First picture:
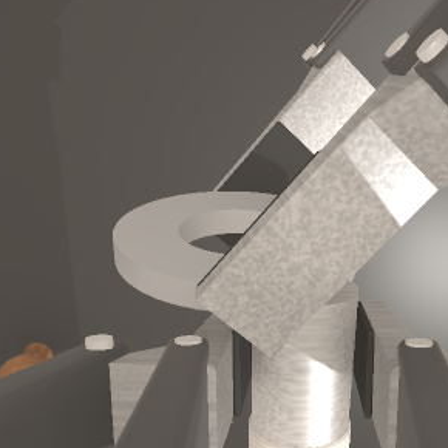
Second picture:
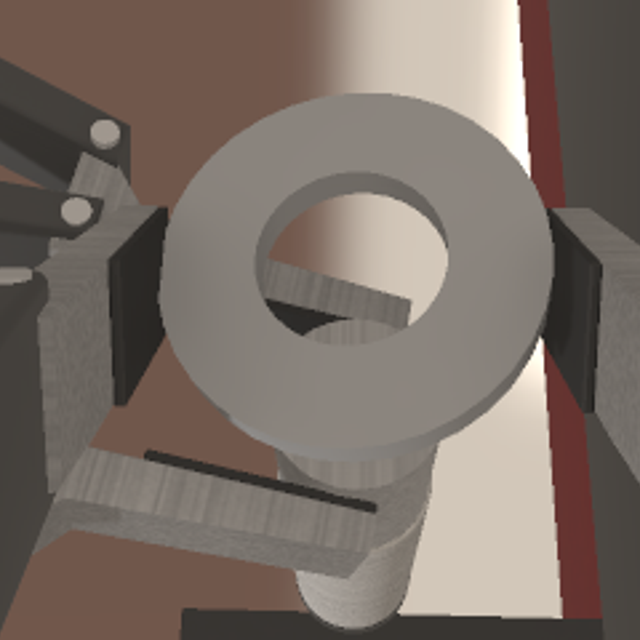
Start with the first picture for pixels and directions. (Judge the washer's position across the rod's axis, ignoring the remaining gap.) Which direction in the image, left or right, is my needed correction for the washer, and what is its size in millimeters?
Right, 16.0 mm

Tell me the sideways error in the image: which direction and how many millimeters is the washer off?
Left, 16.0 mm

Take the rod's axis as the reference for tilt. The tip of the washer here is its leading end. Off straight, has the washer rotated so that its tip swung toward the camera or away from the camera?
Away from the camera

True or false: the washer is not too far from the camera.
True
